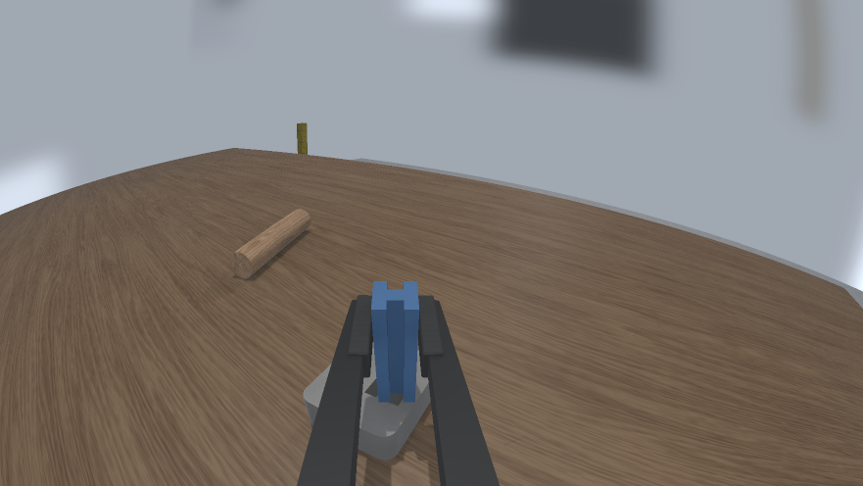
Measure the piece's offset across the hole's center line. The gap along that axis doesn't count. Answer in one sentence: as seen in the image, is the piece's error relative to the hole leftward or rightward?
Its error is rightward.

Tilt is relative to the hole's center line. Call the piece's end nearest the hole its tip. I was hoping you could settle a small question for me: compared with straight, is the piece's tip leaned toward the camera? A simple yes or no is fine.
No

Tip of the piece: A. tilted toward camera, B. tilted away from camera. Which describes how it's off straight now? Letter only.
B

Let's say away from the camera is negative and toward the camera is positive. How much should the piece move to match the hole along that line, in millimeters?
-1.6 mm

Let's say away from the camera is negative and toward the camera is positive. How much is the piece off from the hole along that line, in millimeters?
+1.6 mm

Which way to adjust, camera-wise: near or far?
Far.

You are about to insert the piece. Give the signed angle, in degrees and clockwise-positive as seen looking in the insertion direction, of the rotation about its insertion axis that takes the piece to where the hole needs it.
+28°

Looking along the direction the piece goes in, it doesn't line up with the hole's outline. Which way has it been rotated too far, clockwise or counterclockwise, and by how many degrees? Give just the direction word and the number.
counterclockwise 28

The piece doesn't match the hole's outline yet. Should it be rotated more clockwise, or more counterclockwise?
It should be rotated more clockwise.
